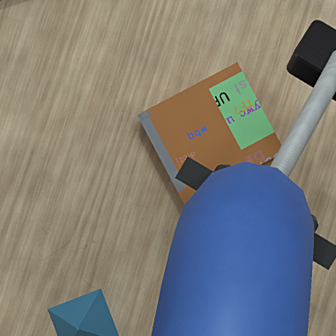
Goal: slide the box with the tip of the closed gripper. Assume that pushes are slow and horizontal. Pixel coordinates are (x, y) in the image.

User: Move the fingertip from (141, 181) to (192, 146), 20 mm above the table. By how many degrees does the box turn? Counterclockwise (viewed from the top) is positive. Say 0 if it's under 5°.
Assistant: 0
